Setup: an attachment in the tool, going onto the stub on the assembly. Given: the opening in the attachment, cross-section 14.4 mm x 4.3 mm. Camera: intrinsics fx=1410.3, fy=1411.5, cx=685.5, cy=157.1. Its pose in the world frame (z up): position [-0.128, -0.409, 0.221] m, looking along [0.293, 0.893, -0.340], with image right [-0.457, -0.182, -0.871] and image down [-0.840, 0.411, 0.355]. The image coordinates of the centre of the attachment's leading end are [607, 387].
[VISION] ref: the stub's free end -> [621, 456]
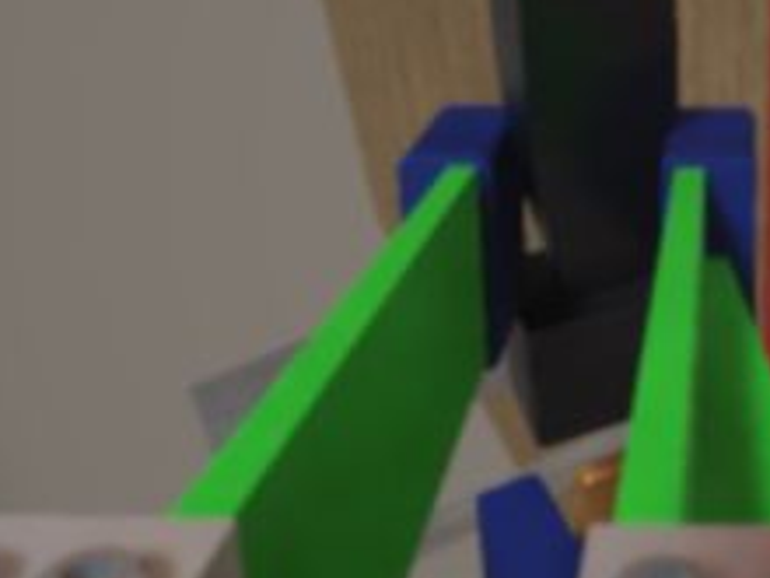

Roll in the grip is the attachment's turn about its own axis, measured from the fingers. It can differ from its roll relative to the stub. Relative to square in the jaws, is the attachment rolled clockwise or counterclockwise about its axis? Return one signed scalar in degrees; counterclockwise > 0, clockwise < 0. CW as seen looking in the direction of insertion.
+25
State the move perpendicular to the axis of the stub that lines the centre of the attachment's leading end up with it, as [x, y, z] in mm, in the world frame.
[-1.0, -0.4, -1.6]
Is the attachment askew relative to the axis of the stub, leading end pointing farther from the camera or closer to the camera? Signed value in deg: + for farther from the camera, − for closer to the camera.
-1
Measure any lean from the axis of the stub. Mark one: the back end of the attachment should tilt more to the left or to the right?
right
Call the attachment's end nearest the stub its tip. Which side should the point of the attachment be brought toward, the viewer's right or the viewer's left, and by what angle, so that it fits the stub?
The viewer's left, 2°
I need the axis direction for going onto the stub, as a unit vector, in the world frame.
[-0.47, 0.88, 0.10]
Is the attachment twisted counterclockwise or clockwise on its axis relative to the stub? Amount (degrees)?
6° clockwise
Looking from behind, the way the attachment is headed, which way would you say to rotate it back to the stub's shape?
Counterclockwise.
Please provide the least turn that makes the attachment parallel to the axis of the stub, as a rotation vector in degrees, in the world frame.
[2, 1, -2]
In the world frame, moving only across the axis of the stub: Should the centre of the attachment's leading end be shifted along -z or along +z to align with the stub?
-z
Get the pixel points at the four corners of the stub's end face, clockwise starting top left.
[581, 466], [654, 437], [660, 445], [586, 475]
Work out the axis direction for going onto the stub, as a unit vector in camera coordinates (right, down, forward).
[-0.03, 0.79, 0.62]
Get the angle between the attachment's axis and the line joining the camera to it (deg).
43
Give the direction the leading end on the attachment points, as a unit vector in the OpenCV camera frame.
[0.01, 0.79, 0.61]
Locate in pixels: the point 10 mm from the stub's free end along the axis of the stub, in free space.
[621, 409]
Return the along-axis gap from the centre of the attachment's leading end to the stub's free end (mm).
14.2
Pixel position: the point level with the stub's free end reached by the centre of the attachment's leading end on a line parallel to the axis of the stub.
[607, 455]
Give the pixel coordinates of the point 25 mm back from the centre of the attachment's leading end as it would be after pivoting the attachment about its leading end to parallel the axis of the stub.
[606, 252]
